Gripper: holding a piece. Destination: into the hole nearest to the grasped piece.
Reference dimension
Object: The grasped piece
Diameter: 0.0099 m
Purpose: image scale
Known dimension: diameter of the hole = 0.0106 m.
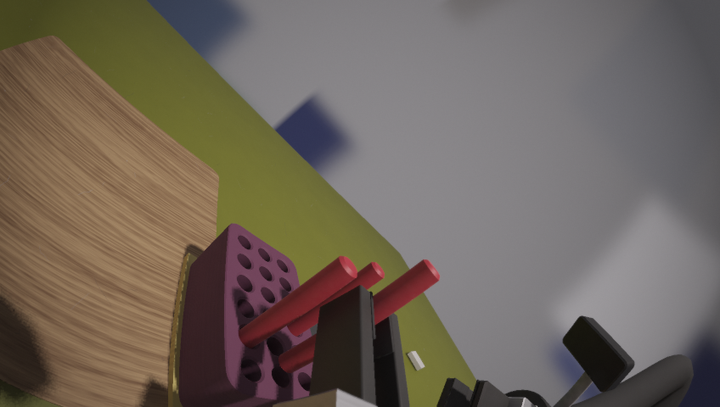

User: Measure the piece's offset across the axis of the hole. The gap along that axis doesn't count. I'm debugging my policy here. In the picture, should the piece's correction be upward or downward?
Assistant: Downward
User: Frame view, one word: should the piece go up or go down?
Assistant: down
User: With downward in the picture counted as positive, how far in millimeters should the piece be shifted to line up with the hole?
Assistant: +4.2 mm
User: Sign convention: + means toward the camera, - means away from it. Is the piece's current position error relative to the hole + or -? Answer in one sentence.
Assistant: The error is -.
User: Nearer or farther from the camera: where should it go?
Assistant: nearer
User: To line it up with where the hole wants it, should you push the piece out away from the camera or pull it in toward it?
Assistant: Pull in
